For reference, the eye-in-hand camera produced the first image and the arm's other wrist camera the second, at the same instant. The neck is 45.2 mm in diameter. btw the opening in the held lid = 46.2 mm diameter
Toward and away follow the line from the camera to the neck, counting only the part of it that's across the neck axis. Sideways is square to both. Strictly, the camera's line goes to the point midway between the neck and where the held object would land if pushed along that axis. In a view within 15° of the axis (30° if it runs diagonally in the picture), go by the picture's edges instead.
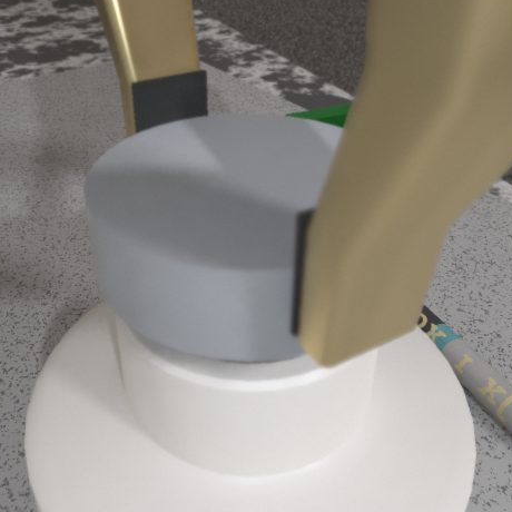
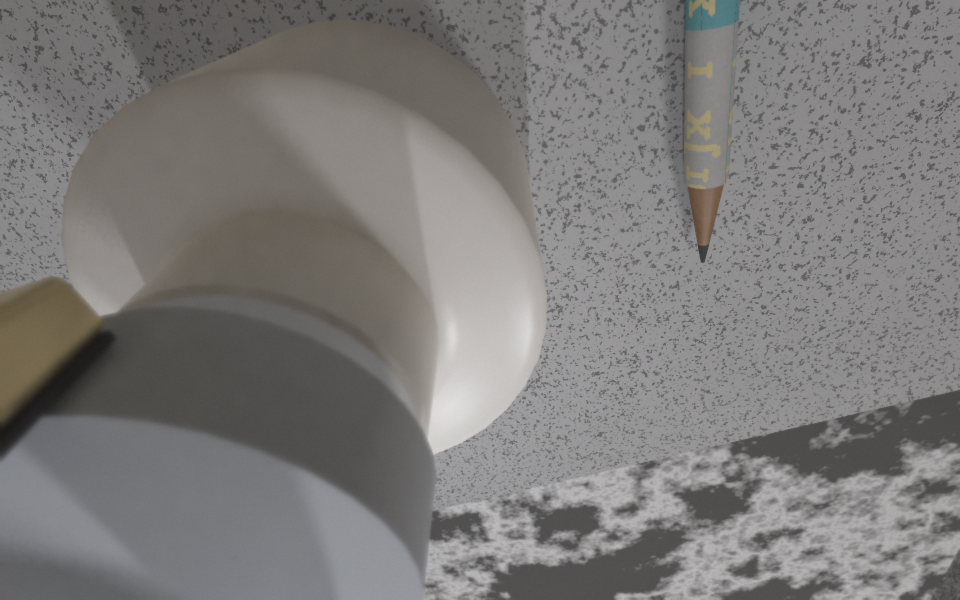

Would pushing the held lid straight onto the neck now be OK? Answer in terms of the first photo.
Yes. It's lined up and straight, so slide it straight on.
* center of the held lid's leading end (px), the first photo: (245, 251)
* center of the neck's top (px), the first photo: (247, 282)
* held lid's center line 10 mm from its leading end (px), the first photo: (246, 199)
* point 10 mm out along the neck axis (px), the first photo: (247, 233)
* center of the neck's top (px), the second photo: (261, 427)
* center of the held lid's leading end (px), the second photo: (241, 464)
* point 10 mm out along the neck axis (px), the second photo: (231, 491)
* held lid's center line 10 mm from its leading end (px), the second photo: (205, 539)
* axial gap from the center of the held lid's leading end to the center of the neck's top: 6.3 mm
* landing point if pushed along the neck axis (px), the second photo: (259, 426)
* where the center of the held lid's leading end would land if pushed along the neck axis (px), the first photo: (245, 281)

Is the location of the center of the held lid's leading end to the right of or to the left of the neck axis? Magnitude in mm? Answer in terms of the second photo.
0.3 mm left

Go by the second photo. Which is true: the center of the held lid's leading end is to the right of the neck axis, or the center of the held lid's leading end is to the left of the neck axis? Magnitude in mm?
0.3 mm left
